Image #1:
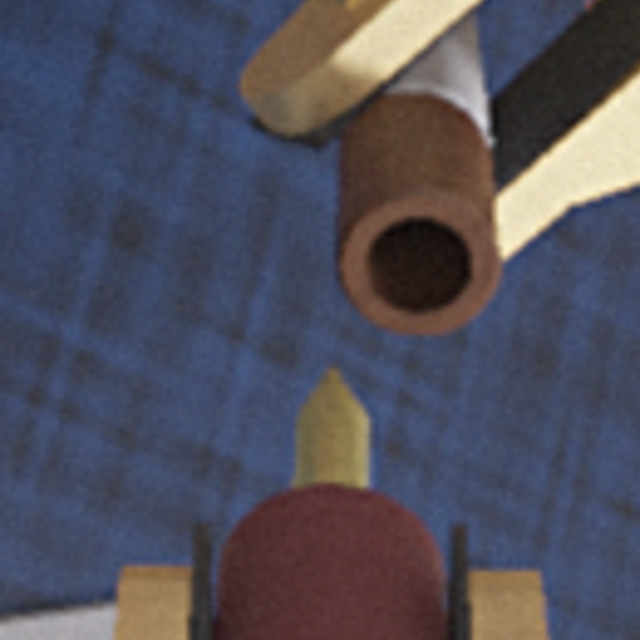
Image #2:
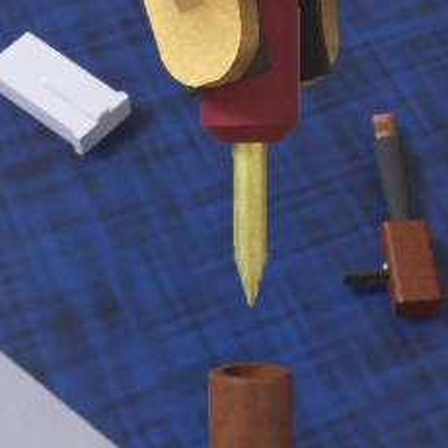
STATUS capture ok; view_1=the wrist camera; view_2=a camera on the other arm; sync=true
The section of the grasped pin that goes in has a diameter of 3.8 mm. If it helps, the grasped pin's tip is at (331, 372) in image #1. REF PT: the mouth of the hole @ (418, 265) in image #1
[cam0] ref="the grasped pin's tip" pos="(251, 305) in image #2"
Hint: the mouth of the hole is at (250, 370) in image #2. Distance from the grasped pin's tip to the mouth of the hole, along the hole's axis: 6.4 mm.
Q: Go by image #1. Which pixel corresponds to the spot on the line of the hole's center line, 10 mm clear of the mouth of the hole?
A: (423, 350)
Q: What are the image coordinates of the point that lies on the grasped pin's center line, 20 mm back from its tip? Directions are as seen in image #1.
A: (330, 572)
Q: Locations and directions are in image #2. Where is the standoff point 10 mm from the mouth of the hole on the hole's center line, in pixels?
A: (249, 282)
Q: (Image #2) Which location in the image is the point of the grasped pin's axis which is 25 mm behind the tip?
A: (249, 87)
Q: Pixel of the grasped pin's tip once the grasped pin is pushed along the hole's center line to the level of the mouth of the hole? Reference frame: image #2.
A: (251, 359)
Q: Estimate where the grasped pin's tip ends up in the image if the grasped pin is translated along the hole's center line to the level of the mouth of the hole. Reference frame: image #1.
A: (331, 318)
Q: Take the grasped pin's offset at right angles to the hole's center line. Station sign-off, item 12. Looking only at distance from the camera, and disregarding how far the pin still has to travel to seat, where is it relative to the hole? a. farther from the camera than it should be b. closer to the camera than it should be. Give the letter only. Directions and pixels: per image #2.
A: a
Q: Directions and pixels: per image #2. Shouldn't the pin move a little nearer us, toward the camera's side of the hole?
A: Yes
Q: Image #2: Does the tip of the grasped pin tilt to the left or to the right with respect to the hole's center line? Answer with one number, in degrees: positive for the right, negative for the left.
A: 0
